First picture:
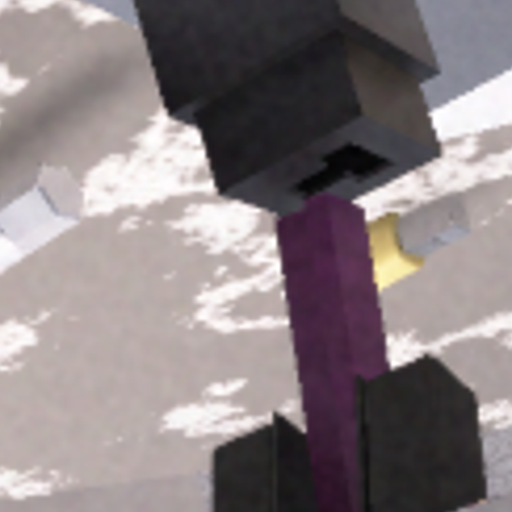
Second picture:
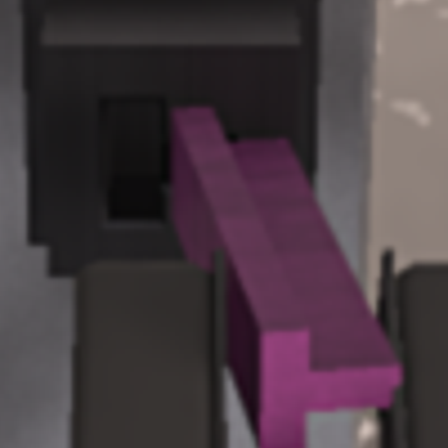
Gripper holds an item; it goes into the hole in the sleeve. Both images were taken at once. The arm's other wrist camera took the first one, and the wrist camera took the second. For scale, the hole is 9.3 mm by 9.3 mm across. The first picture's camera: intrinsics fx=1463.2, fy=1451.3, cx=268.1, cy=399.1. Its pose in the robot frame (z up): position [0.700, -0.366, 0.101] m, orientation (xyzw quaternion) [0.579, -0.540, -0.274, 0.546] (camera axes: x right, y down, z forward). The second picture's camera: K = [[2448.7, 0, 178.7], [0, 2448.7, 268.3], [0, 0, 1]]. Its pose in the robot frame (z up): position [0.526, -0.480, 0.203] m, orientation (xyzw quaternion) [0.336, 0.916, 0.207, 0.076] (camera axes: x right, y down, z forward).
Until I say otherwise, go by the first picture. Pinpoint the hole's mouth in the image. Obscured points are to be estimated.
(333, 174)

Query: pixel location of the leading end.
(312, 210)

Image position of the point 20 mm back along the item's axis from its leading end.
(341, 391)

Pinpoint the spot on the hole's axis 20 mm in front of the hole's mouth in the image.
(389, 348)

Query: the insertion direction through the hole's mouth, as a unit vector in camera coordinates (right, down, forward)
[-0.27, -0.93, 0.25]

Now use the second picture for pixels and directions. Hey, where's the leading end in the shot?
(229, 160)

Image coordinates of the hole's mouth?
(170, 163)

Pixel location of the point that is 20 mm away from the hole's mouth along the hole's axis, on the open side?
(169, 285)

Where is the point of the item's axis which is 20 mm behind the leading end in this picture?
(283, 283)

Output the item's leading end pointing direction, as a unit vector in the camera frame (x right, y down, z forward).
[-0.15, -0.43, 0.89]

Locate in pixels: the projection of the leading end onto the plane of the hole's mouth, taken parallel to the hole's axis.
(228, 148)

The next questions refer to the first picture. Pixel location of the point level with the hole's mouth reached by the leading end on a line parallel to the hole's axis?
(306, 193)

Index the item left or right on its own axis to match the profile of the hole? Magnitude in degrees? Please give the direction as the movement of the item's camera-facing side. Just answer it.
0 degrees

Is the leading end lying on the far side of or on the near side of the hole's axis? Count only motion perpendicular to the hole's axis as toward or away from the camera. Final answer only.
Far side

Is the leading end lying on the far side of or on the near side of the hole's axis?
Far side

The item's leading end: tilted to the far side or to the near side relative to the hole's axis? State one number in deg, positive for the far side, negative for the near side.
-3

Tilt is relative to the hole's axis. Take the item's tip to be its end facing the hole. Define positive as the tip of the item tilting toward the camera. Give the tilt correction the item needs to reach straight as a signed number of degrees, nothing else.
-3

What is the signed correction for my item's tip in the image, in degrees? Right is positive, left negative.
-8°

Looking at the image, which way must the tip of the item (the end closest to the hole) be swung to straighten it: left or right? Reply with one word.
left

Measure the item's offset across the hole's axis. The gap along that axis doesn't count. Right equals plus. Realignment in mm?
3.3 mm

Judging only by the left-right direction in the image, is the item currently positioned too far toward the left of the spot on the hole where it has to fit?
Yes

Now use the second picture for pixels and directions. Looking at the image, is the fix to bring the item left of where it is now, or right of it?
The fix is to bring it left.

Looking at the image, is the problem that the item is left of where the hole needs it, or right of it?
It's right of it.
